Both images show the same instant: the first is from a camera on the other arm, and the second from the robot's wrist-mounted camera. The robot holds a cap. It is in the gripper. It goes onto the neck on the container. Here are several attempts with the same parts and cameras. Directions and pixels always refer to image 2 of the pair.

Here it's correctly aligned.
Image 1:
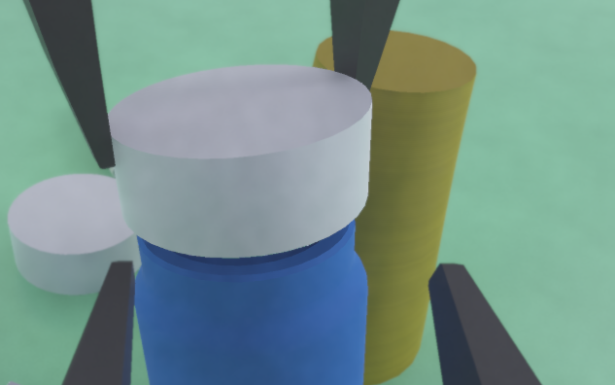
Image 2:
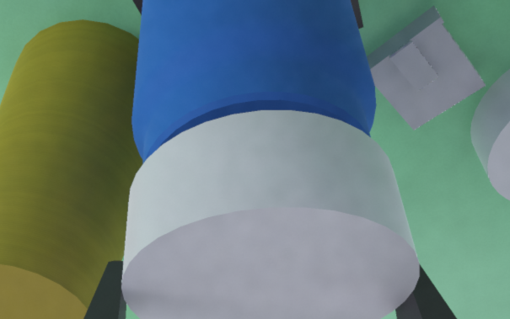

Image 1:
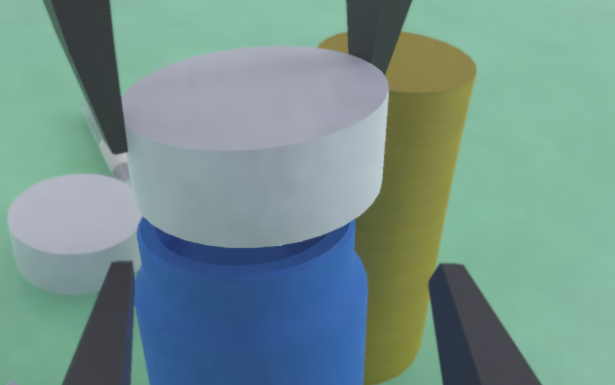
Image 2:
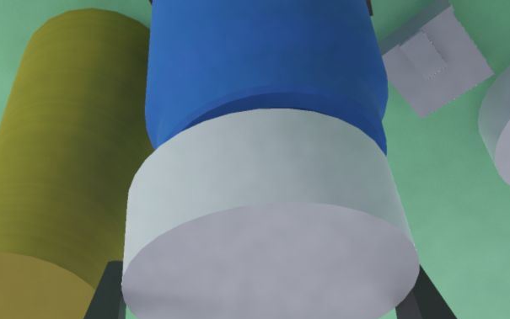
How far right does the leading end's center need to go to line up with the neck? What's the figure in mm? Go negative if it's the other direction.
3
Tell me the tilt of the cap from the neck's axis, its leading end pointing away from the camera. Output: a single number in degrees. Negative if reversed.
3
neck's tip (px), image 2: (267, 176)
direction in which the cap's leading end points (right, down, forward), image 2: [0.01, -0.83, 0.56]

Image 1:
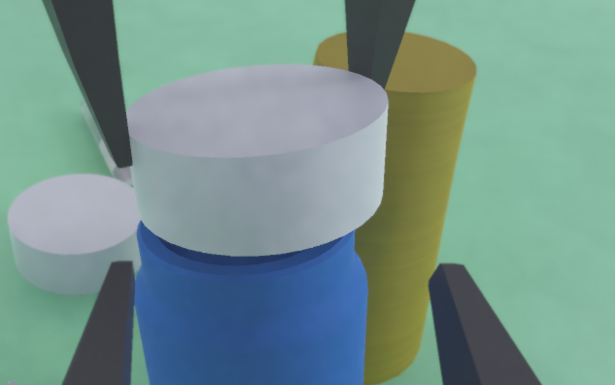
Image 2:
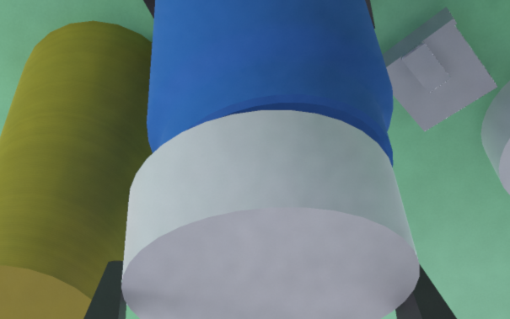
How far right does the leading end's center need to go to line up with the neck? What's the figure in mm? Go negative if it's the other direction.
3
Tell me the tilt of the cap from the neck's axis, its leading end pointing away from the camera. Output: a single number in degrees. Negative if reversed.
0
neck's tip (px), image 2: (271, 188)
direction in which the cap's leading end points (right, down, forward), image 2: [0.03, -0.85, 0.53]

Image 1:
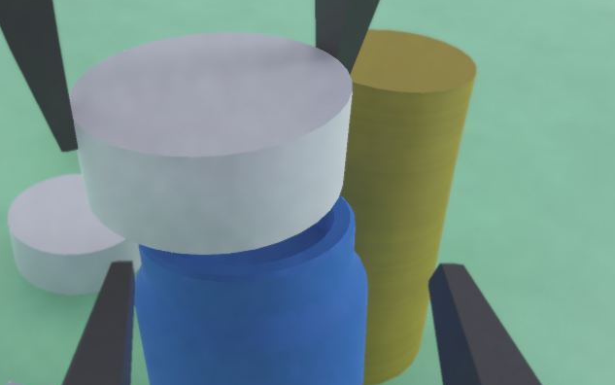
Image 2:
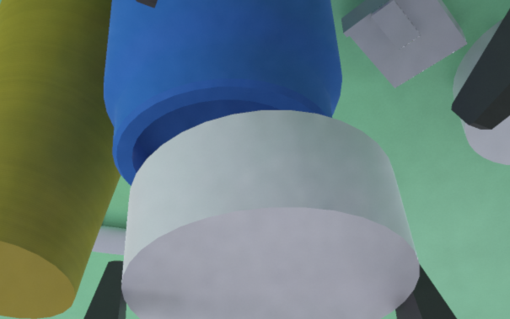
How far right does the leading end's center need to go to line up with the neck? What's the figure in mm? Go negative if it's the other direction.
-7
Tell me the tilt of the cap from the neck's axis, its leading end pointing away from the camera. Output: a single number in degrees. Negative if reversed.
7
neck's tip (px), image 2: (221, 162)
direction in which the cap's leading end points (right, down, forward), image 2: [0.03, -0.85, 0.53]

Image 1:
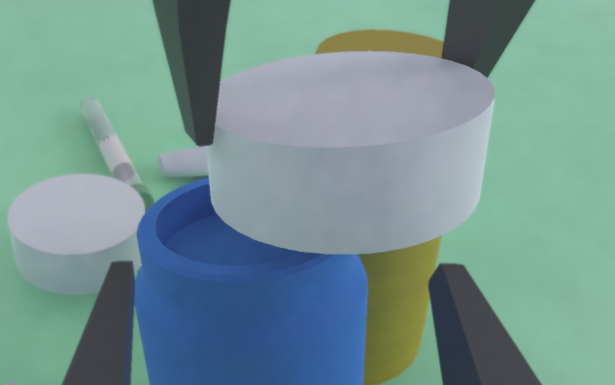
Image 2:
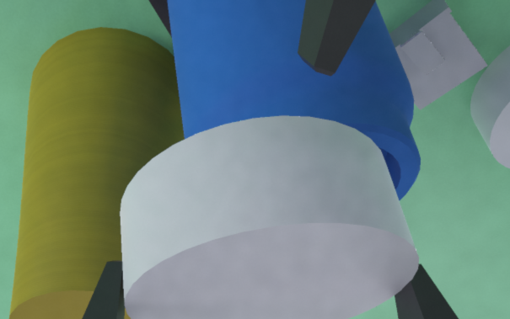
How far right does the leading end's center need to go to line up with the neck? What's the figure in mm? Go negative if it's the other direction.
12
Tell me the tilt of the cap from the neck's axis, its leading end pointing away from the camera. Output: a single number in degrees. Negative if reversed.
0
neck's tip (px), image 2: (310, 198)
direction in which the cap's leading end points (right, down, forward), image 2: [-0.08, -0.88, 0.46]
